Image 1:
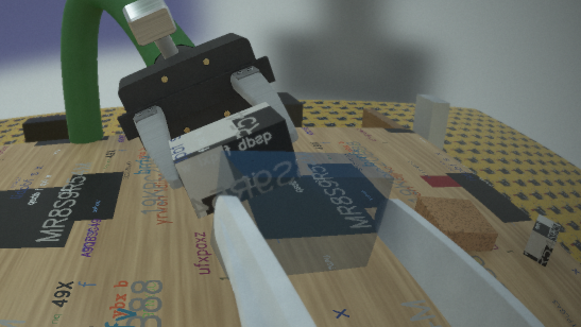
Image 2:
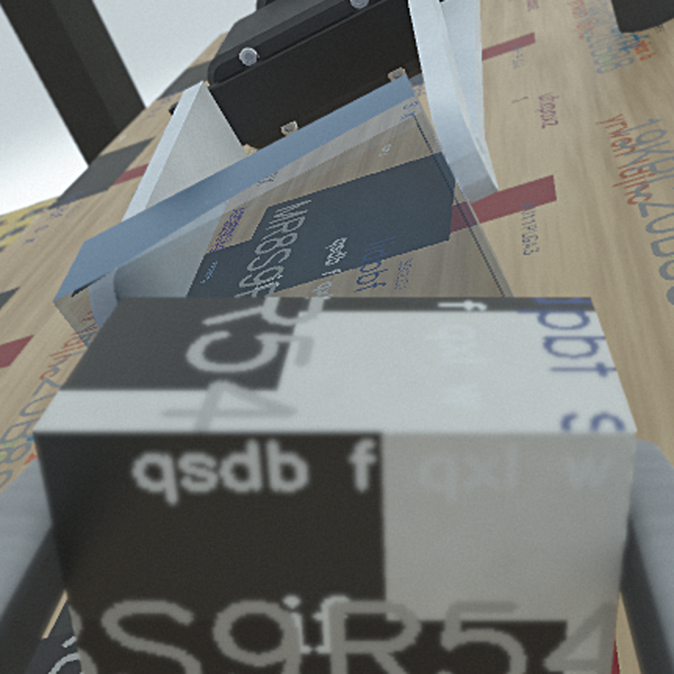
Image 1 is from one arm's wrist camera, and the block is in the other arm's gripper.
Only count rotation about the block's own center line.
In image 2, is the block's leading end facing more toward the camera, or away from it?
away

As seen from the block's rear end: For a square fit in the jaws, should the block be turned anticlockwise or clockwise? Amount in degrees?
0°
